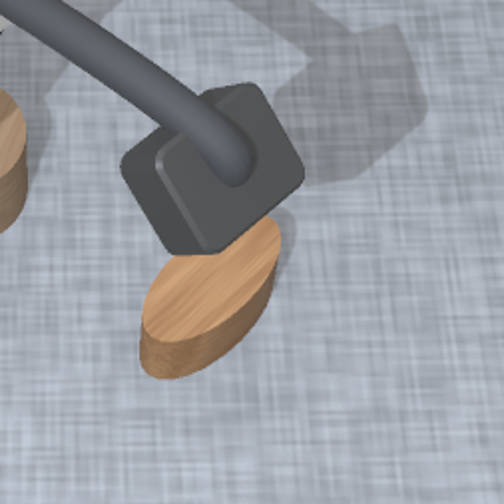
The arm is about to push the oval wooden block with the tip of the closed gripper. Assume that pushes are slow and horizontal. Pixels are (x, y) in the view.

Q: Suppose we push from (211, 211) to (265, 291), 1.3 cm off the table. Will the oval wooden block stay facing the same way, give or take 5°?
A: No.
